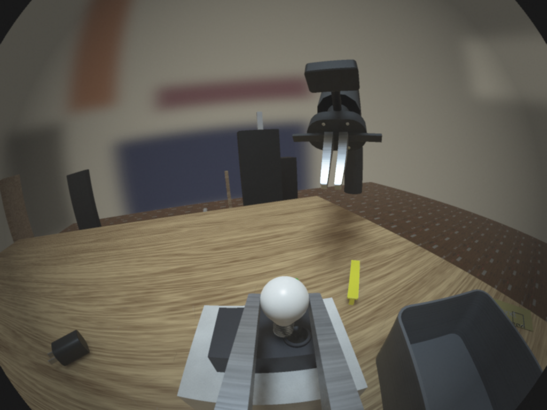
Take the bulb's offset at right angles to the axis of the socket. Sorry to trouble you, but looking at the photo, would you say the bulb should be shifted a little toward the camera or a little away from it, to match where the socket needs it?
toward
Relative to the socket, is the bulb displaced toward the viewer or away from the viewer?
Away from the viewer
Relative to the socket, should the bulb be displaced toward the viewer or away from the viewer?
Toward the viewer
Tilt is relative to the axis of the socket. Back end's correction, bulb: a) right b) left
b
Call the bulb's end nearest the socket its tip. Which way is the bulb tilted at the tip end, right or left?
Left
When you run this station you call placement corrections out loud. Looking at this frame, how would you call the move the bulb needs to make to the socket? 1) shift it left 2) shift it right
2
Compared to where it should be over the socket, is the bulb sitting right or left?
left
